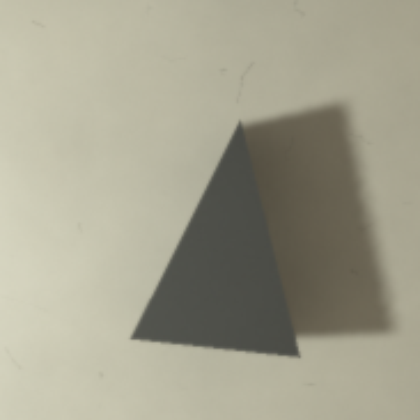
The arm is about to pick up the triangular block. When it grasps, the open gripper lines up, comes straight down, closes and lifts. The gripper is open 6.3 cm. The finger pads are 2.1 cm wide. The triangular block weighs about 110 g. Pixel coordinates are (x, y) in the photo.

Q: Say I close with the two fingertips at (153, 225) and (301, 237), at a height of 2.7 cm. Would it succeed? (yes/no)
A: yes
